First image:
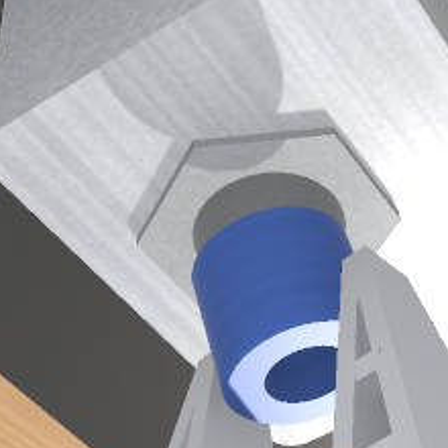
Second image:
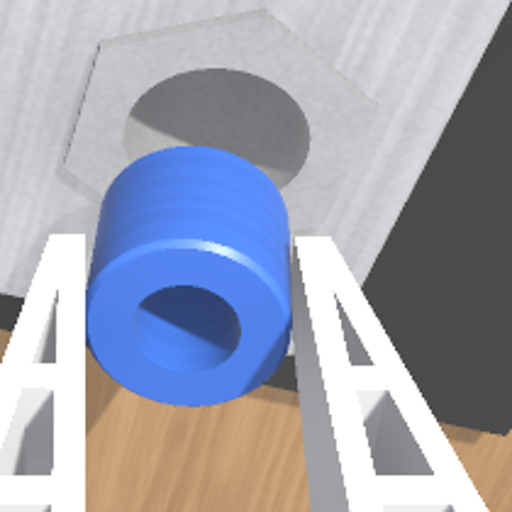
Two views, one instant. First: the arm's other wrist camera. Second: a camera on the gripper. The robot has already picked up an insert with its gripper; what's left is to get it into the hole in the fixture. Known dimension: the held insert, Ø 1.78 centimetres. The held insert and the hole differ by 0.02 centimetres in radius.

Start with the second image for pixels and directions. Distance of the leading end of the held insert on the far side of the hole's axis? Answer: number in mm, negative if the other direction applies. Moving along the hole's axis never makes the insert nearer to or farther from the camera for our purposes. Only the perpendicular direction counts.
2.8
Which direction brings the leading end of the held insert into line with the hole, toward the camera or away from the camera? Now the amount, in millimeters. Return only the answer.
2.8 mm toward
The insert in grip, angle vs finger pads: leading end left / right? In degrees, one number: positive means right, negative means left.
6
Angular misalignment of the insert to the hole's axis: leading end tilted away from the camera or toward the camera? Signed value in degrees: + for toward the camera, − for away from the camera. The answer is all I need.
-11
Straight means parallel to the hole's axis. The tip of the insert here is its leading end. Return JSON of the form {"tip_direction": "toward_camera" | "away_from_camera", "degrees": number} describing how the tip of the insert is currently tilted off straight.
{"tip_direction": "away_from_camera", "degrees": 11}
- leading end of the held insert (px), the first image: [271, 264]
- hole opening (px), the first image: [269, 232]
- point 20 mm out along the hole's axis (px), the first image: [288, 359]
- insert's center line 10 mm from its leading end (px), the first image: [295, 335]
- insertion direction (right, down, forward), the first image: [-0.07, -0.60, 0.80]
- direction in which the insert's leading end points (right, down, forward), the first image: [-0.22, -0.67, 0.71]
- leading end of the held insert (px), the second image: [193, 226]
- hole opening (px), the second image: [216, 140]
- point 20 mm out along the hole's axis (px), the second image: [214, 295]
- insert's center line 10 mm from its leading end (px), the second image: [188, 292]
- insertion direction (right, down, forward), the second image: [0.07, -0.62, 0.78]
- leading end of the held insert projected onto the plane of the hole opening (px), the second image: [195, 161]
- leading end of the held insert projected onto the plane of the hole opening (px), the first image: [263, 211]
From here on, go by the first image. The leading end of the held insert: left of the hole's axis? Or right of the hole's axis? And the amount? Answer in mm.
0.3 mm left
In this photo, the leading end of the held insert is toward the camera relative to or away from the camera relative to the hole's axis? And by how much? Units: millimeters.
3.4 mm toward
